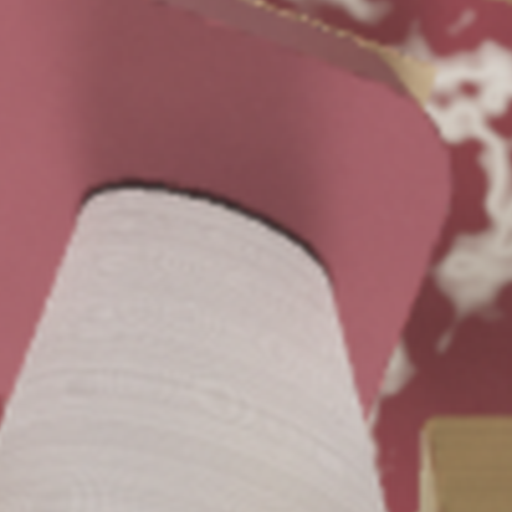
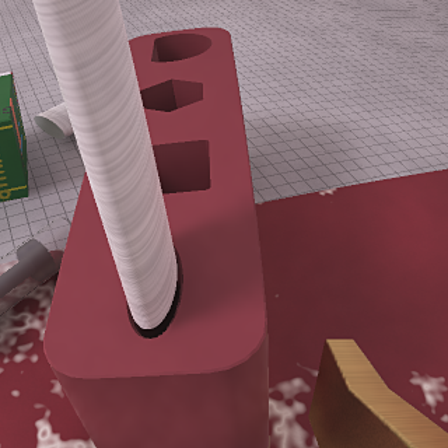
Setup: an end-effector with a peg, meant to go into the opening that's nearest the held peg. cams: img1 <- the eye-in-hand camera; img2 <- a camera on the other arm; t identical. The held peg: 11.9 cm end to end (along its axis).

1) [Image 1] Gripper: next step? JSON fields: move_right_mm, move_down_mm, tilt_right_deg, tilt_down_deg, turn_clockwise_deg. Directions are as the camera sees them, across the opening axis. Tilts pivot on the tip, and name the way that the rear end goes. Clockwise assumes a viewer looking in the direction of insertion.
{"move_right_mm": -0.2, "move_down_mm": -0.1, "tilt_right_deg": 0, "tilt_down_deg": 0, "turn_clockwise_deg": 0}
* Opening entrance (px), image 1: (204, 248)
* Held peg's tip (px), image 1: (206, 253)
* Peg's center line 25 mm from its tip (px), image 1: (204, 302)
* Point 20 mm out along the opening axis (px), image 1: (203, 286)
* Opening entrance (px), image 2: (154, 284)
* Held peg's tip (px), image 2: (152, 278)
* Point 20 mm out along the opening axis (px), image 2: (136, 212)
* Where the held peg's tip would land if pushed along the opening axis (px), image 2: (154, 285)
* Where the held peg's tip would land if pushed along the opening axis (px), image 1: (206, 249)
